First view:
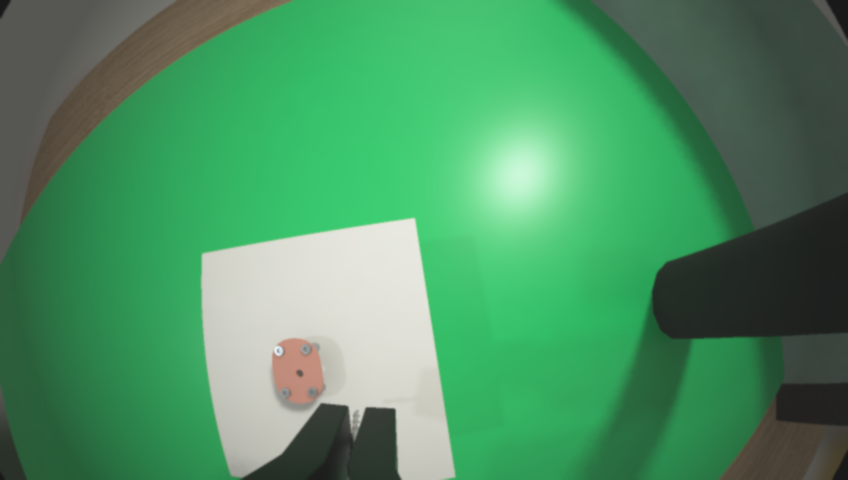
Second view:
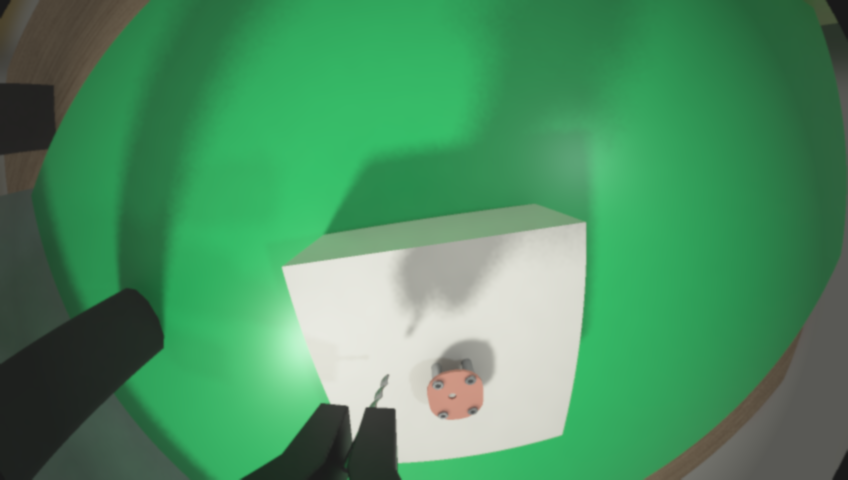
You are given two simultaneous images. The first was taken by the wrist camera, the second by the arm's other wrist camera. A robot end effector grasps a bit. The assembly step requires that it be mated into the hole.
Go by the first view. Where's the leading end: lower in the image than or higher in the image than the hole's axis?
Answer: lower
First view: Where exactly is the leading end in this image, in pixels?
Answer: (356,412)
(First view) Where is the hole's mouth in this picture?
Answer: (299,373)
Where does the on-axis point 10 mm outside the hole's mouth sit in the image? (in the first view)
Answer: (290,376)
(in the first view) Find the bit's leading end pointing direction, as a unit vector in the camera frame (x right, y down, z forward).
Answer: [-0.18, 0.25, 0.95]
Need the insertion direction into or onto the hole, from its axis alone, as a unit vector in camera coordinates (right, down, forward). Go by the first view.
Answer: [0.00, 0.26, 0.97]
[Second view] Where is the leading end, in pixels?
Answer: (387,376)
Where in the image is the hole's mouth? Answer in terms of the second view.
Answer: (452,396)
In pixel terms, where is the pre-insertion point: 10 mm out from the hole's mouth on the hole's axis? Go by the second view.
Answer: (454,412)
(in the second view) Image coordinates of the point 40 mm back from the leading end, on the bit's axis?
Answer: (353,450)
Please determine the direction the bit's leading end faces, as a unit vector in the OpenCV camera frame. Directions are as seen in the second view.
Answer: [0.18, -0.25, 0.95]
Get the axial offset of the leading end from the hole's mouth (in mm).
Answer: 3.1 mm
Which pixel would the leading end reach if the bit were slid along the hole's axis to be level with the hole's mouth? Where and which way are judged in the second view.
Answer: (388,371)
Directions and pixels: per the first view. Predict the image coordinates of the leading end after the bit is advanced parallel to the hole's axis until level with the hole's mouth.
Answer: (358,410)
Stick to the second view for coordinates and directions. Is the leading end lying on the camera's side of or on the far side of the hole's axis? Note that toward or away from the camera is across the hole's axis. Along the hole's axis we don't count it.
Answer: camera's side
